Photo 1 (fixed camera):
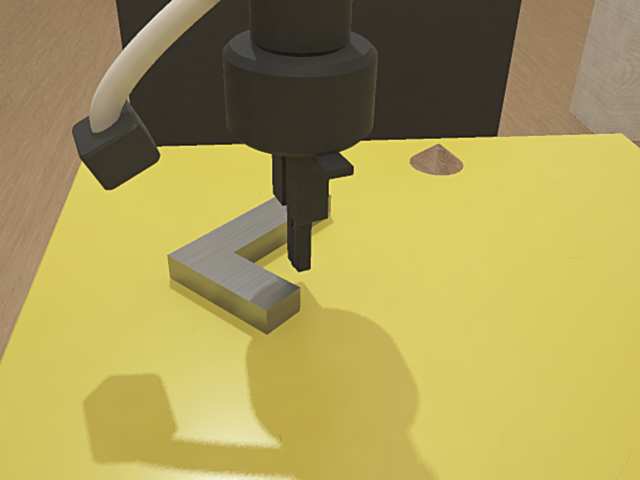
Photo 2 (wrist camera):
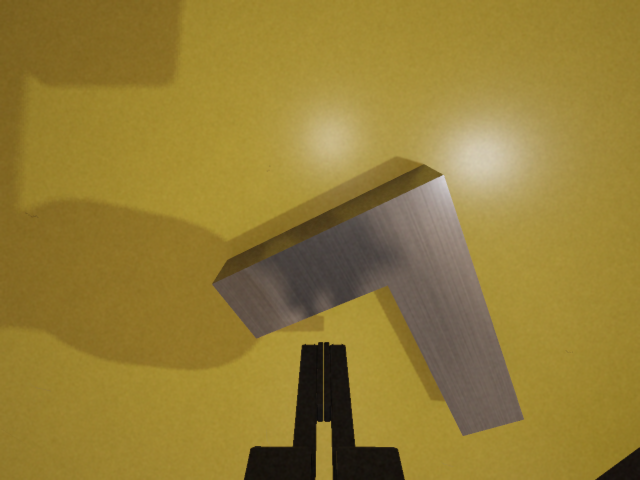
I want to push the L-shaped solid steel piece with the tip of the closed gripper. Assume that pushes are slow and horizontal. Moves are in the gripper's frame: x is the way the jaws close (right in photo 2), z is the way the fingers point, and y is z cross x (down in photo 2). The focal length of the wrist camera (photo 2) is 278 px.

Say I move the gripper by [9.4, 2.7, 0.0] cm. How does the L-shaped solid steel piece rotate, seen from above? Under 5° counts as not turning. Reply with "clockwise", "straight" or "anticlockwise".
anticlockwise

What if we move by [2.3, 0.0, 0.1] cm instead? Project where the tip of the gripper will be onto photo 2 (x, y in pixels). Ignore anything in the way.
[375, 348]

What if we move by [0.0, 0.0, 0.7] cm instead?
[323, 338]
